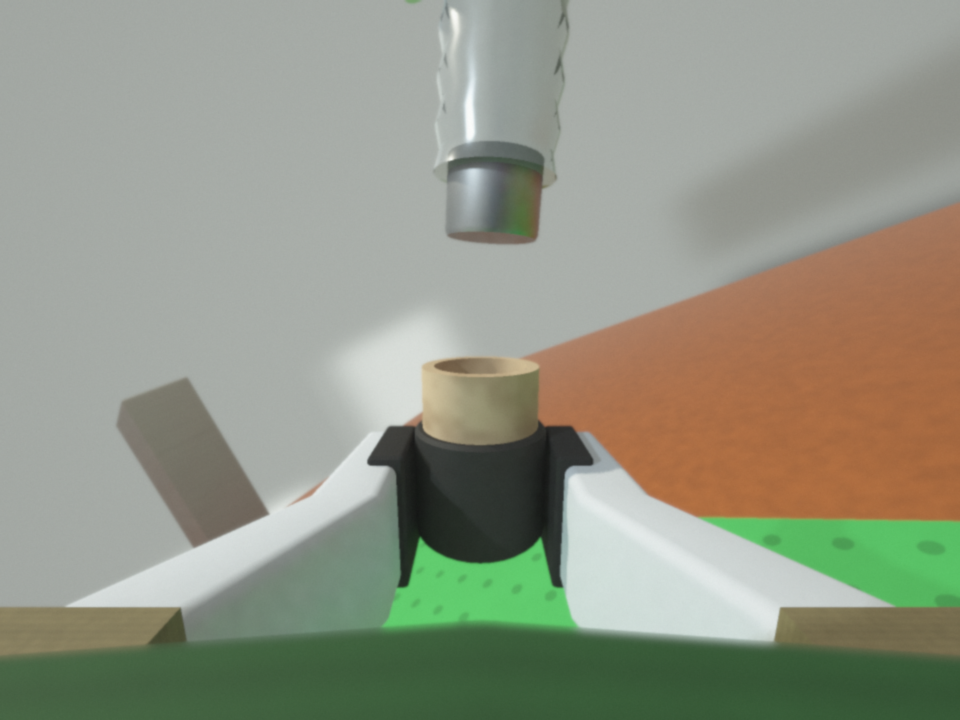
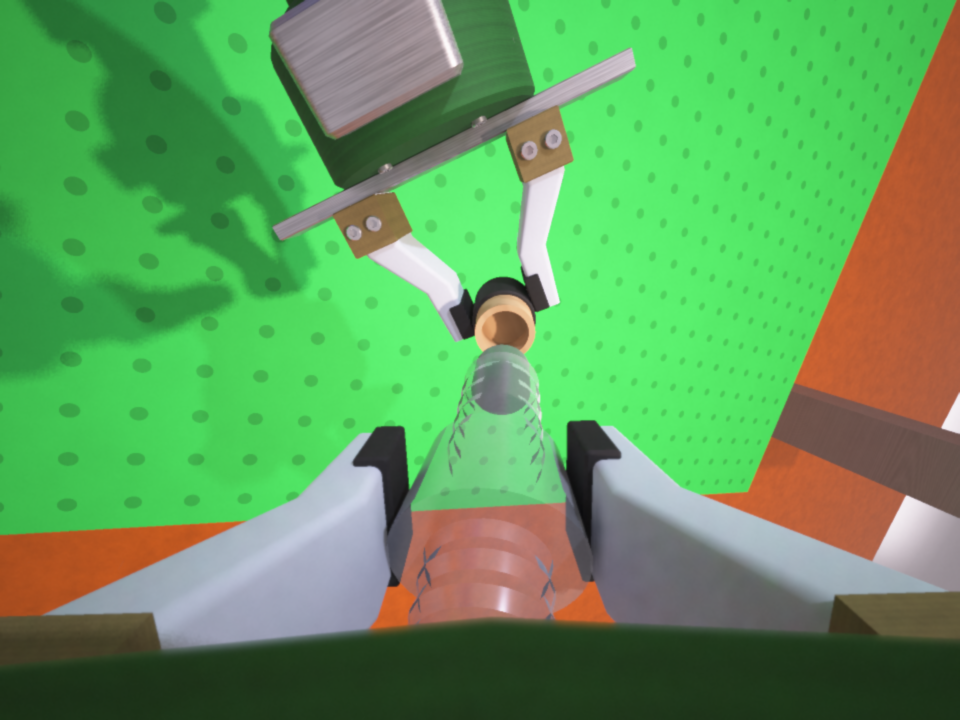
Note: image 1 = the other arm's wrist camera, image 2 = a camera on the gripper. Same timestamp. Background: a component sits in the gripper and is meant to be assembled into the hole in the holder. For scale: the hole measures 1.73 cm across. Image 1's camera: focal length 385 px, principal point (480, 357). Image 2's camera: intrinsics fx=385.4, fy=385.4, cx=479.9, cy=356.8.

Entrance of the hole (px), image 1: (480, 365)
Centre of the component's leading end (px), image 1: (491, 238)
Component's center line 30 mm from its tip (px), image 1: (502, 52)
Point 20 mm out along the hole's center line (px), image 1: (480, 255)
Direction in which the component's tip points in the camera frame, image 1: [-0.06, 0.98, 0.17]
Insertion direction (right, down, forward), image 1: [0.00, 0.99, 0.15]
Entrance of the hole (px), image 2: (505, 333)
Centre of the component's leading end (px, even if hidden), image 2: (502, 367)
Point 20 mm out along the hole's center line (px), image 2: (506, 358)
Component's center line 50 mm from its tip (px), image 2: (492, 491)
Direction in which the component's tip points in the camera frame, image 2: [0.09, -0.46, 0.88]
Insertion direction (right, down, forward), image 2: [0.03, -0.46, 0.89]
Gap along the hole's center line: 23.0 mm
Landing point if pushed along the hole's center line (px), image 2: (500, 337)
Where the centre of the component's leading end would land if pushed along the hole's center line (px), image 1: (490, 364)
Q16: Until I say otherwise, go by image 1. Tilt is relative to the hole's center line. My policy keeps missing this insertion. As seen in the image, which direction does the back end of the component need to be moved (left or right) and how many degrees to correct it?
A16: Left, 3 degrees
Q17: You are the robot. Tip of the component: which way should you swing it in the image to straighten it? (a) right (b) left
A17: a
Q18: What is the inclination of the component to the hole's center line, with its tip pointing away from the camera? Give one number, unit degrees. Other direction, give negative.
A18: 1
